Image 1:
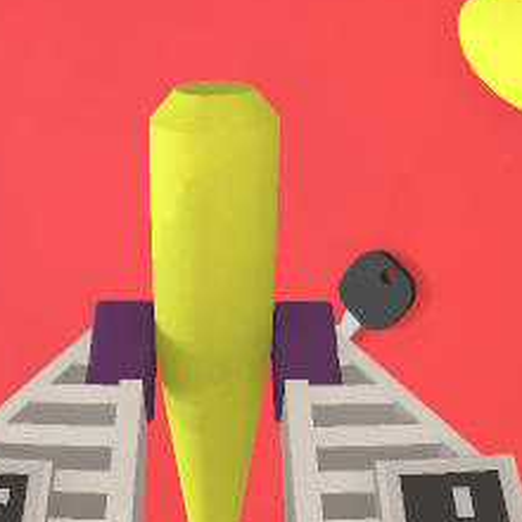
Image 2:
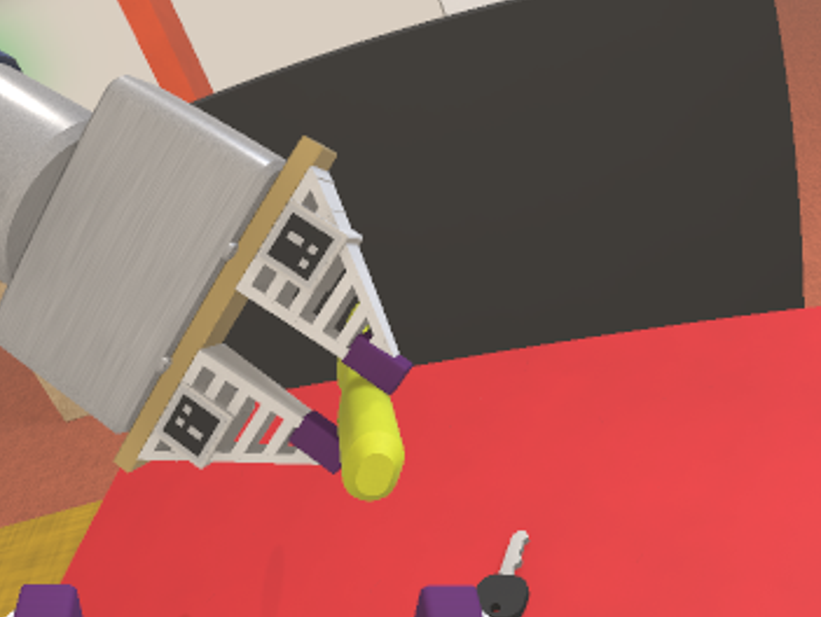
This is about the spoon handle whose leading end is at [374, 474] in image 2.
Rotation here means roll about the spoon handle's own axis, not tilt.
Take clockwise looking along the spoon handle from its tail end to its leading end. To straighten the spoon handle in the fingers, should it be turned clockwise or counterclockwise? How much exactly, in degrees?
16.4° counterclockwise
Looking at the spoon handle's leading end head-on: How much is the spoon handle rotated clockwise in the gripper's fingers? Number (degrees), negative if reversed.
-16.4
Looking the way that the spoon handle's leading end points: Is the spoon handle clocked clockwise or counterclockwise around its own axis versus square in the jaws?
Clockwise
